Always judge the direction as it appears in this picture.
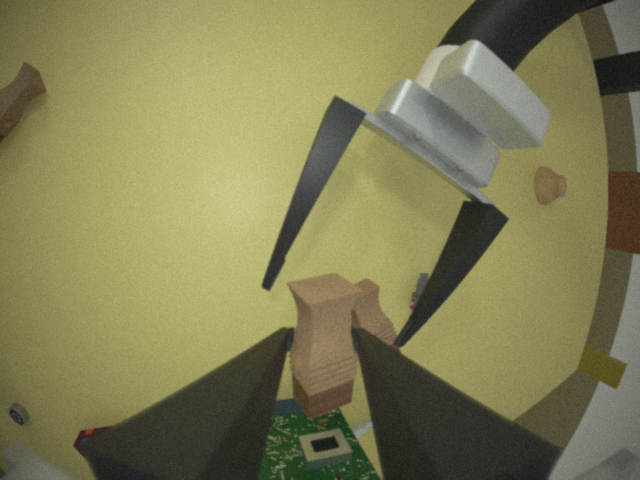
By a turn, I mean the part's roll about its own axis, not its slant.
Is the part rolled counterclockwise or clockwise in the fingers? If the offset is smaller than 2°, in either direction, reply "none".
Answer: counterclockwise

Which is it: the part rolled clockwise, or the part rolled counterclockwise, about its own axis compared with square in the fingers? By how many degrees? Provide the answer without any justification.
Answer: 30° counterclockwise
